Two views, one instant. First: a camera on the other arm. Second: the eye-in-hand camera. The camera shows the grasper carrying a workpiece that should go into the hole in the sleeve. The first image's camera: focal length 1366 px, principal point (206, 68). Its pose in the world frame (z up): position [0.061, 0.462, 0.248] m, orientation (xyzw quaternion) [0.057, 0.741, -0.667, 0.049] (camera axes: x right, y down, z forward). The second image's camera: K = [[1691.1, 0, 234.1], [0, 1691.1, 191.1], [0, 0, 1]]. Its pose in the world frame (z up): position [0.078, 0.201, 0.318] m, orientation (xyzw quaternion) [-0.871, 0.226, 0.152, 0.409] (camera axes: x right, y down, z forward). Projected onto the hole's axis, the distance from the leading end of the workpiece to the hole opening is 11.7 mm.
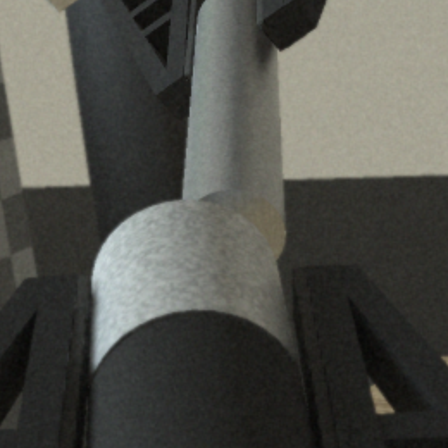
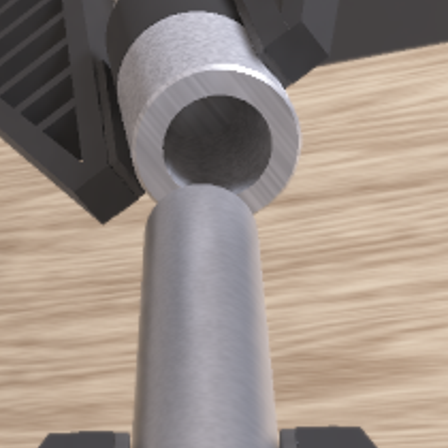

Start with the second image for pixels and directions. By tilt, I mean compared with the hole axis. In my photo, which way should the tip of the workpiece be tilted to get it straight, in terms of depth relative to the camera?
Toward the camera
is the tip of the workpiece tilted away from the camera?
yes
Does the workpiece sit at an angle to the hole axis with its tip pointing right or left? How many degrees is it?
6° right
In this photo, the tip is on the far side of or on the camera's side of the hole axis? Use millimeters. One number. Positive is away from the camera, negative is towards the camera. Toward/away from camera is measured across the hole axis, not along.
3.5
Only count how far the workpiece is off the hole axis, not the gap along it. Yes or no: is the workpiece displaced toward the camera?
No
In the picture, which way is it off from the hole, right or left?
left
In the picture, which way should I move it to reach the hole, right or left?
right
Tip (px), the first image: (232, 235)
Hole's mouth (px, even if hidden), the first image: (185, 281)
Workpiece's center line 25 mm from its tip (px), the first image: (234, 121)
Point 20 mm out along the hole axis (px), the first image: (177, 186)
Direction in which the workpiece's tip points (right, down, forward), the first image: [-0.03, 0.43, -0.90]
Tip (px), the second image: (201, 237)
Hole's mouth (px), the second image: (217, 147)
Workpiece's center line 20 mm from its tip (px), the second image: (202, 330)
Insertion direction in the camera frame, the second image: [-0.14, -0.37, 0.92]
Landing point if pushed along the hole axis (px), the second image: (187, 191)
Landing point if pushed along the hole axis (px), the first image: (241, 294)
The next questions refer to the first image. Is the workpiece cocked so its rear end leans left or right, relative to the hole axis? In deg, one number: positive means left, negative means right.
-5
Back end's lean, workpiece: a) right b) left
a
